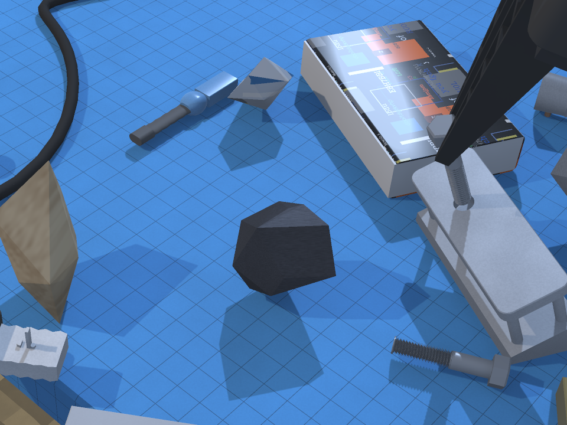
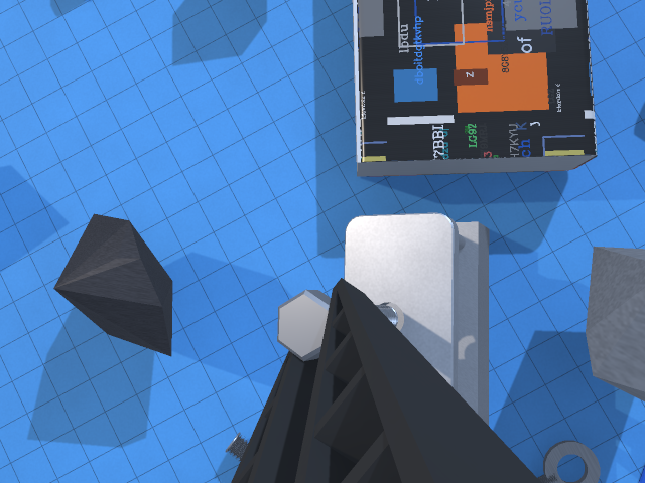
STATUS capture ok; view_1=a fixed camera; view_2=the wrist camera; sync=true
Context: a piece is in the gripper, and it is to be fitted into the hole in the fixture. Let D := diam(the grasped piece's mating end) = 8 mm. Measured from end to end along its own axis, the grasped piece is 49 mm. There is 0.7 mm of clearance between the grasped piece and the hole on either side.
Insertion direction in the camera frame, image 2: [0.43, 0.09, 0.90]
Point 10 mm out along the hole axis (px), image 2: (375, 319)
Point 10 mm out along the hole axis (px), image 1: (460, 188)
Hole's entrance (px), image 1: (463, 202)
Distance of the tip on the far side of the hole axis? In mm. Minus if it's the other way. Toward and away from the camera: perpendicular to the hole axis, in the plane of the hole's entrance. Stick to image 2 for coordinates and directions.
0.0
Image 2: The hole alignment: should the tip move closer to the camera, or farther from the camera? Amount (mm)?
0.0 mm
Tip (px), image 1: (462, 198)
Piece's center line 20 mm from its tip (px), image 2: (357, 321)
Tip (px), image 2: (384, 319)
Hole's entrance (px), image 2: (388, 318)
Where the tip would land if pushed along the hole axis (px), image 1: (463, 202)
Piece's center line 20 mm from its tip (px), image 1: (455, 170)
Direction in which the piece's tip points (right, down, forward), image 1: [0.29, 0.61, 0.74]
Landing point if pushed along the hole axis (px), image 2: (388, 318)
